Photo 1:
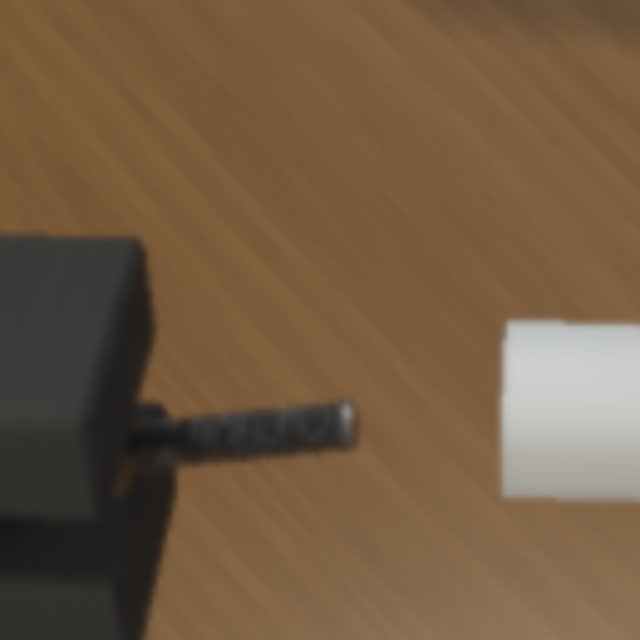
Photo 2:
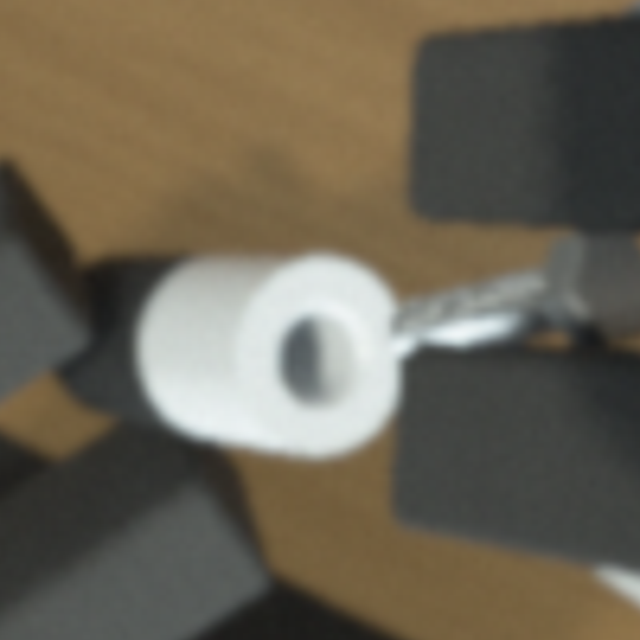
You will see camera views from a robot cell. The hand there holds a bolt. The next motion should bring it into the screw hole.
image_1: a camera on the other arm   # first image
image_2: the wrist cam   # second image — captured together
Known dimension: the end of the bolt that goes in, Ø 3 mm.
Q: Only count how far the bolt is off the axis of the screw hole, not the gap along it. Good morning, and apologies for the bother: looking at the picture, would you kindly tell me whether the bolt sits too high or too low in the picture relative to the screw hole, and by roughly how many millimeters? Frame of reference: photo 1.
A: Too low, by 1.1 mm
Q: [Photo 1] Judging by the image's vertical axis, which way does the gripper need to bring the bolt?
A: Up
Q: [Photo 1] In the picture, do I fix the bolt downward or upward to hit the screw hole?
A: Fix it upward in the picture.
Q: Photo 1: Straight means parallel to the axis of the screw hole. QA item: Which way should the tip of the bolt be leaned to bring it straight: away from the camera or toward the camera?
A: The tip should be leaned 7° away from the camera.
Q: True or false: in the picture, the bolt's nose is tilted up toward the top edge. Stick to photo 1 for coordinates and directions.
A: True
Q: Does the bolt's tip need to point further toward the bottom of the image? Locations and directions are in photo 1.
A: Yes
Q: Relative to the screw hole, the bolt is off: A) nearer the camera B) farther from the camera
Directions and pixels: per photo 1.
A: B
